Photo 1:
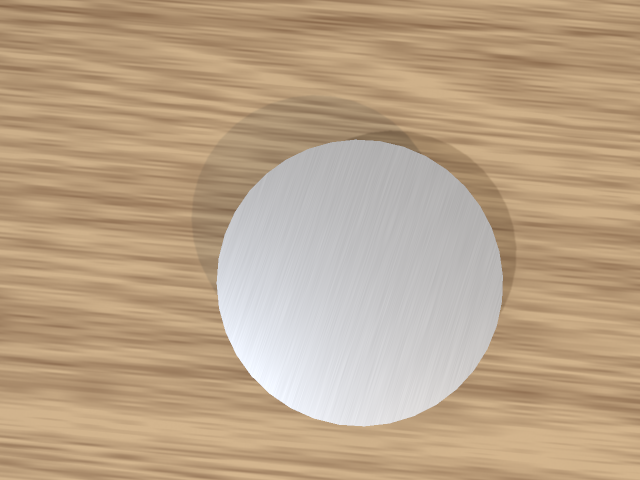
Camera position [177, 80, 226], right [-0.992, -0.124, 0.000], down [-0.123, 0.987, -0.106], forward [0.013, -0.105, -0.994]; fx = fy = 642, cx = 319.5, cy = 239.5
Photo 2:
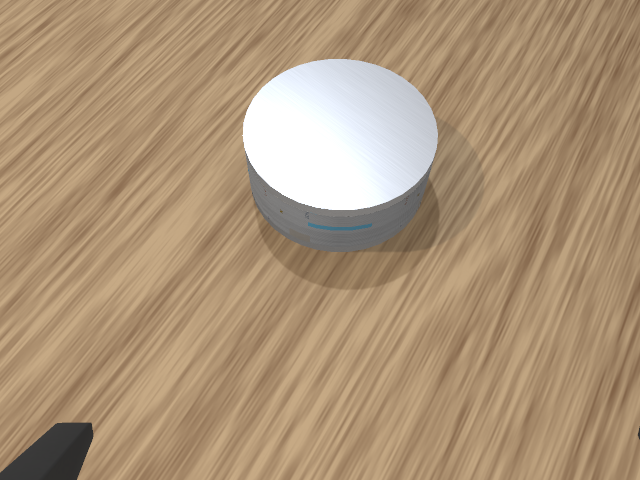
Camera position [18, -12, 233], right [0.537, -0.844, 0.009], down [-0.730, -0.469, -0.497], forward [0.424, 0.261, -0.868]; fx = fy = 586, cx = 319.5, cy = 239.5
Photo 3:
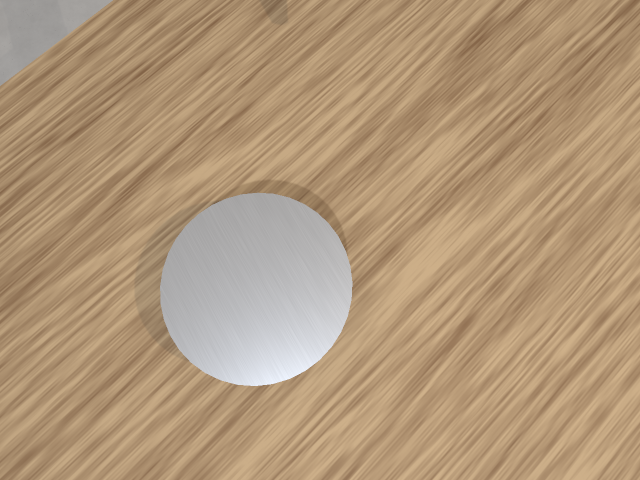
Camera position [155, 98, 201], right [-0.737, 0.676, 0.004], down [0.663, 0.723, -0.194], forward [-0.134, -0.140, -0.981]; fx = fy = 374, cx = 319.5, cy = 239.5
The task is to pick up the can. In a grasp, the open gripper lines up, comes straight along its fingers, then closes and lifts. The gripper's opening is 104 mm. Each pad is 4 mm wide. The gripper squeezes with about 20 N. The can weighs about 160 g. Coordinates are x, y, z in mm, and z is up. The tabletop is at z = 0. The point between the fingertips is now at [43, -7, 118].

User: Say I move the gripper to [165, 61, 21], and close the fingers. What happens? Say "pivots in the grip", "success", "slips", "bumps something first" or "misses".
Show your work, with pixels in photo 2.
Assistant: Open fingertips: [239, 159] and [469, 159]
Their height above the table: 21 mm
Way in: clear.
The fingers overlap it by 24 mm from their tips.
Width at the pads: 84 mm
Once gripped, the pads press on it about 10° from head-on.
Weight: about 160 g
Center of mass: [338, 153]
The pads can hold that.
Answer: success
